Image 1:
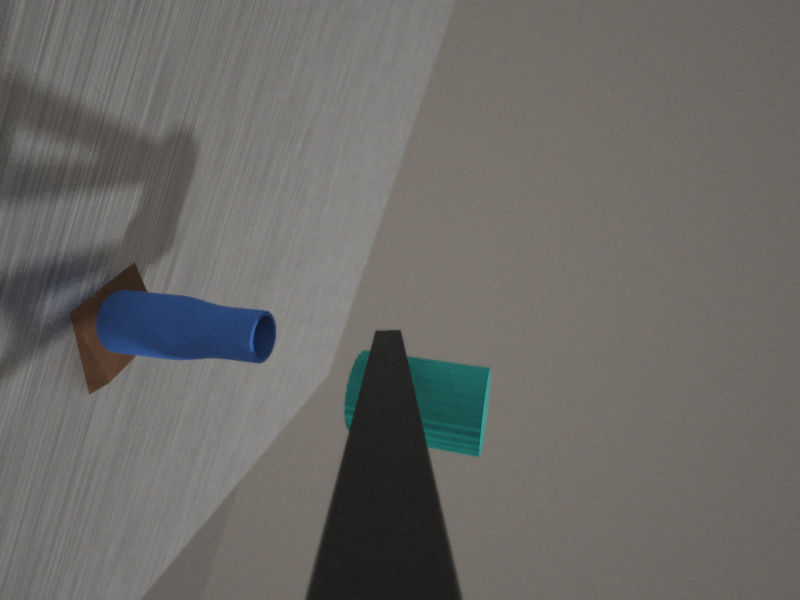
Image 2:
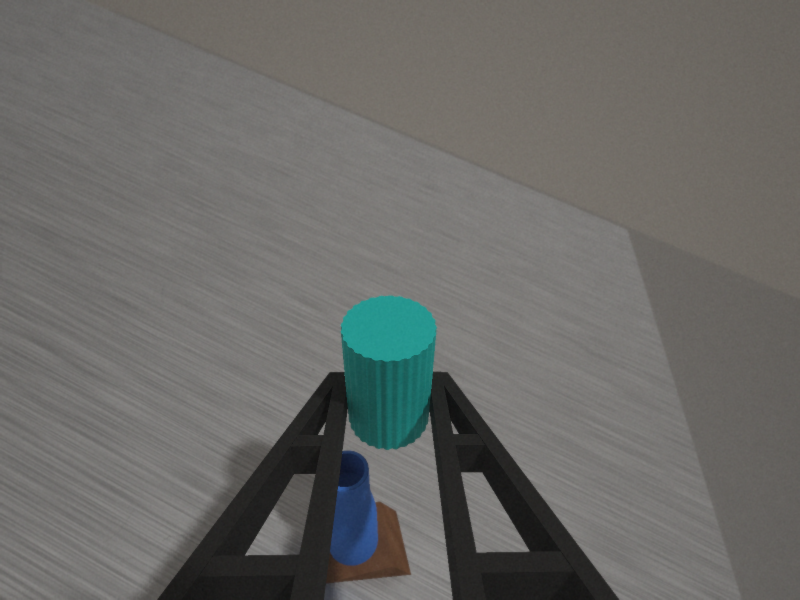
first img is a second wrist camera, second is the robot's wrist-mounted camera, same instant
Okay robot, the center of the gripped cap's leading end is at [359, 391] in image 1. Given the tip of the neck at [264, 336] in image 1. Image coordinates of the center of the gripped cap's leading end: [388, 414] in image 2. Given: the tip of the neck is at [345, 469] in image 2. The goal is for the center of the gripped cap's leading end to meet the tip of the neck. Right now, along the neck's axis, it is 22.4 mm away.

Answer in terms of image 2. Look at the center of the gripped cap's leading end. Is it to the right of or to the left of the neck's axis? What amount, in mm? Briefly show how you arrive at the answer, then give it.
Leading end at [388, 414], neck at [345, 469]
Gap along the axis ≈ 22.4 mm
Pushed straight on, it lands at [389, 469]
Its miss has a component of 43.6 px to the right
Scale that way ≈ 3.79 px/mm
Offset = 43.6 / 3.79 = 11.5 mm
Answer: 11.5 mm right
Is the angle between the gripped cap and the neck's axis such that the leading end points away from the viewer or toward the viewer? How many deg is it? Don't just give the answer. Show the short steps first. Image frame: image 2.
If it were straight, the gripped cap would be seen about 39° from end-on
It's seen about 36° from end-on
Its tail end leans 39 - 36 = 3° toward the viewer, so its leading end points away from the viewer
Answer: 3° away
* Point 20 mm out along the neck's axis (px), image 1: [347, 346]
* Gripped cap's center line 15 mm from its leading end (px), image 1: [422, 401]
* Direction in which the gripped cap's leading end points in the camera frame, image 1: [-0.96, -0.11, 0.24]
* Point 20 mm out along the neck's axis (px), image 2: [340, 421]
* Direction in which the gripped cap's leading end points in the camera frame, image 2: [-0.01, 0.76, 0.65]
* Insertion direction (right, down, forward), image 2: [-0.01, 0.79, 0.61]
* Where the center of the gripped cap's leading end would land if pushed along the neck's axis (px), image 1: [270, 379]
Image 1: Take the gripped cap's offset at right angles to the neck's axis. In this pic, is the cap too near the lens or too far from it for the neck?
Too far
